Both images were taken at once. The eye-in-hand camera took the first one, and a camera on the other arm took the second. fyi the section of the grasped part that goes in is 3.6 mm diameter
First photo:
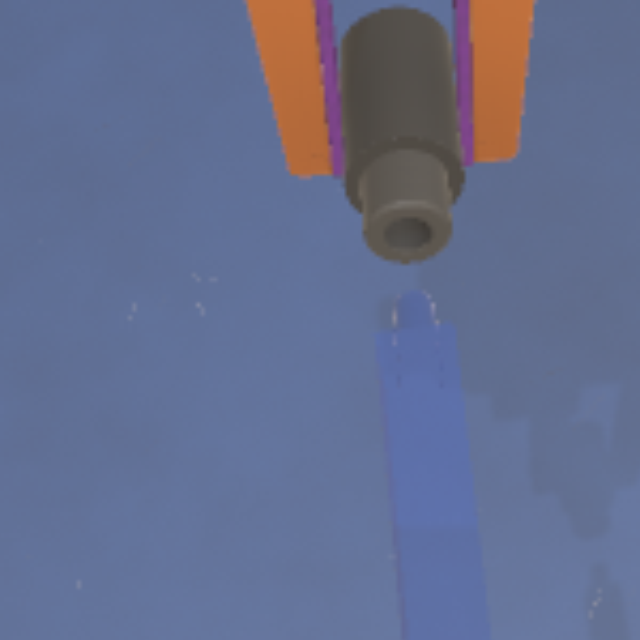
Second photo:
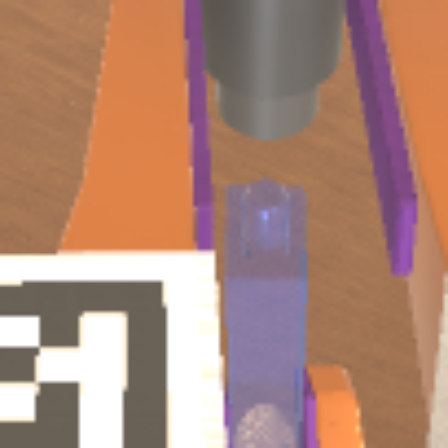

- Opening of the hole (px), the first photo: [408, 235]
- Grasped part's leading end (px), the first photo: [412, 300]
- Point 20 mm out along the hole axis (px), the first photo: [421, 414]
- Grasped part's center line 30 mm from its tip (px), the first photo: [446, 626]
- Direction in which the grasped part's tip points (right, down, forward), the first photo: [-0.06, -0.90, 0.44]
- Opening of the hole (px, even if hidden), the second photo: [267, 104]
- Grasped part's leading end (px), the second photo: [265, 194]
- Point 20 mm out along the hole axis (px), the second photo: [262, 266]
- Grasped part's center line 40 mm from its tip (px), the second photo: [265, 420]
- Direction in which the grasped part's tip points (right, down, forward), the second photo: [-0.06, -0.71, -0.70]
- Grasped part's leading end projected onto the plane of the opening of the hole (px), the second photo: [268, 118]
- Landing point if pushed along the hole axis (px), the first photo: [407, 224]
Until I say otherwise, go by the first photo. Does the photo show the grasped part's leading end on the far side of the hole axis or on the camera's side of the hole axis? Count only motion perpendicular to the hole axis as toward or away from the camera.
Camera's side
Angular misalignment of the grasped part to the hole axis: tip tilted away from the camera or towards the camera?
Towards
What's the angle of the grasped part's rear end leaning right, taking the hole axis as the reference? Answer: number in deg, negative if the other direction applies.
1.5
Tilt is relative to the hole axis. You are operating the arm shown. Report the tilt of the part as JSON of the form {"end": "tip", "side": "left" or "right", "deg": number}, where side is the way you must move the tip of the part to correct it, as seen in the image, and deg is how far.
{"end": "tip", "side": "right", "deg": 1.5}
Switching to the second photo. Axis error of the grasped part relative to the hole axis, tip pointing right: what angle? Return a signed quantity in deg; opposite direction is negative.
-0.9
